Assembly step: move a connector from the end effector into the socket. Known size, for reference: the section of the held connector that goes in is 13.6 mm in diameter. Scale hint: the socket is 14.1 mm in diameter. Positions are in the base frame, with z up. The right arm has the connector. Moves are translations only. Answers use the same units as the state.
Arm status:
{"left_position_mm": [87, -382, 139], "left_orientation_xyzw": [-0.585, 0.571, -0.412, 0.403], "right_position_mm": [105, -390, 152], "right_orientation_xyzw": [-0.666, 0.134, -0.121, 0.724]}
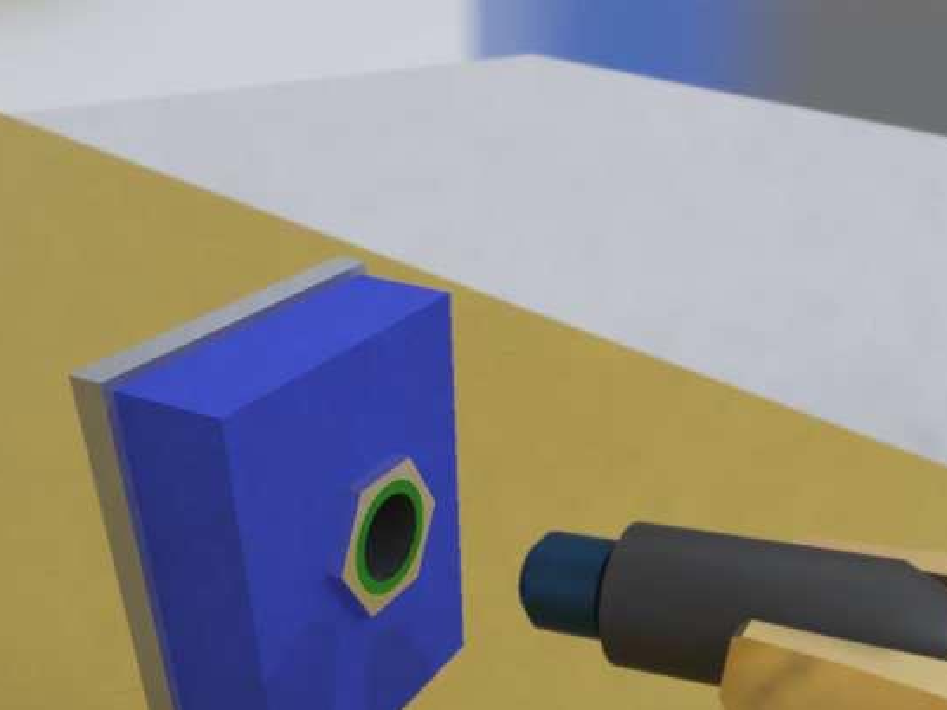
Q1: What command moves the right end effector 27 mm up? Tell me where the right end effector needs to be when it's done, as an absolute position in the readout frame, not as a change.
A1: [105, -390, 179]
